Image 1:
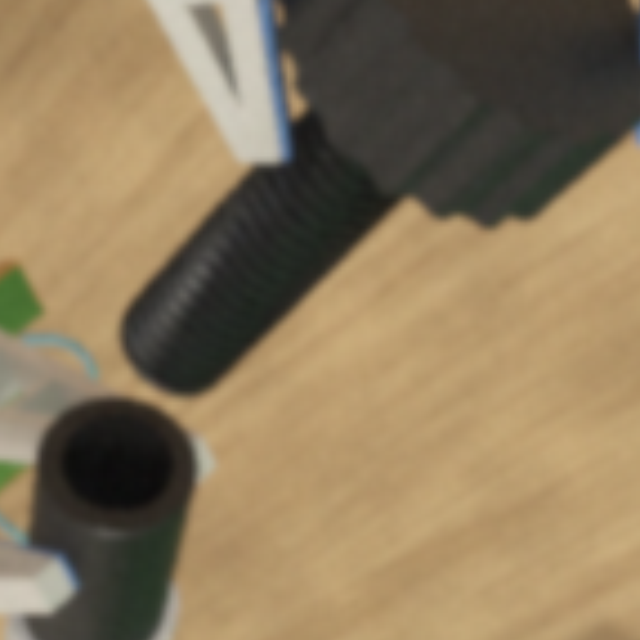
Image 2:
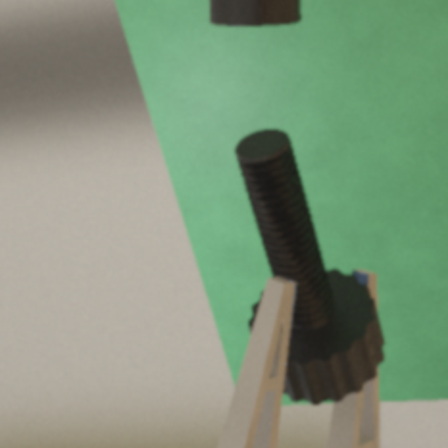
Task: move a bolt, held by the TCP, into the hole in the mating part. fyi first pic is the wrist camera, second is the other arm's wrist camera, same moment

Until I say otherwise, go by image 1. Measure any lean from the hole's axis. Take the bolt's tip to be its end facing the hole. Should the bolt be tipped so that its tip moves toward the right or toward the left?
Its tip should move toward the right.
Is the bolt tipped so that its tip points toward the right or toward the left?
Its tip points toward the left.
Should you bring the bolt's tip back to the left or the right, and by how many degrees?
The right, 21°
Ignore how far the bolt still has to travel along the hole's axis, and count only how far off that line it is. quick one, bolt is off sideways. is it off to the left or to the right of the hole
to the right
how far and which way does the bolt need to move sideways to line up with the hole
3.2 mm left
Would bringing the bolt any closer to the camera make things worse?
Yes
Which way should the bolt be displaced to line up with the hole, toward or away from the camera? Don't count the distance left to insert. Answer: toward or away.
away
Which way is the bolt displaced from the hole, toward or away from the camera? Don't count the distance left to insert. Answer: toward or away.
toward
